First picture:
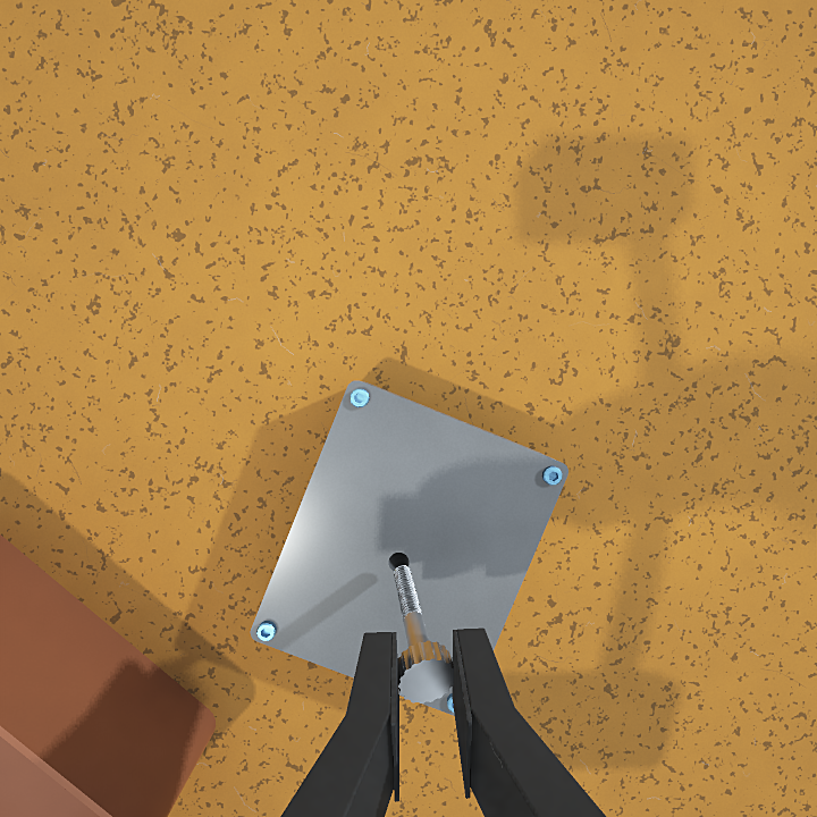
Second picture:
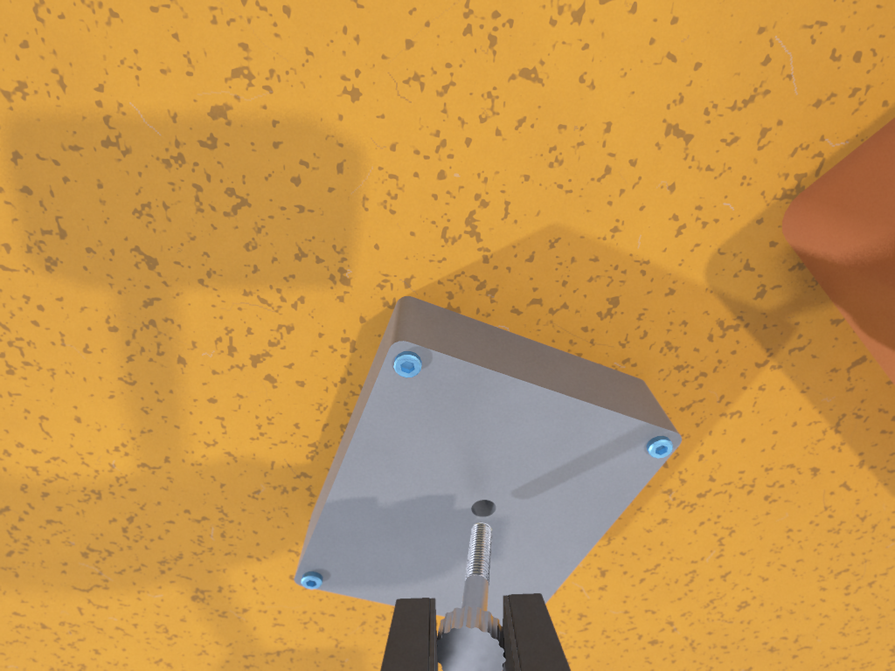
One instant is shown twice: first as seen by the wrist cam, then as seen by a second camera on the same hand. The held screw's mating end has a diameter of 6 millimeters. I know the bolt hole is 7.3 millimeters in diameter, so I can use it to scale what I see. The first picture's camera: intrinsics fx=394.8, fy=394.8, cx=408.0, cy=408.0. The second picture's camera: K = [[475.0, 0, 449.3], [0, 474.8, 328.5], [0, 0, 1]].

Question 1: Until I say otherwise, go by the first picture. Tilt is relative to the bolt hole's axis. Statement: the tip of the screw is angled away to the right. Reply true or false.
false
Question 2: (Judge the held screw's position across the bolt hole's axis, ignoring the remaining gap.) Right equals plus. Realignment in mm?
-1 mm
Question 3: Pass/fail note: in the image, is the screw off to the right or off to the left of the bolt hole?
Off to the right
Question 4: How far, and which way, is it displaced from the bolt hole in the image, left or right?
1 mm right
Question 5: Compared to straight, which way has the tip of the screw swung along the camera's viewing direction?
Toward the camera
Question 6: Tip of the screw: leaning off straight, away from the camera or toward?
Toward
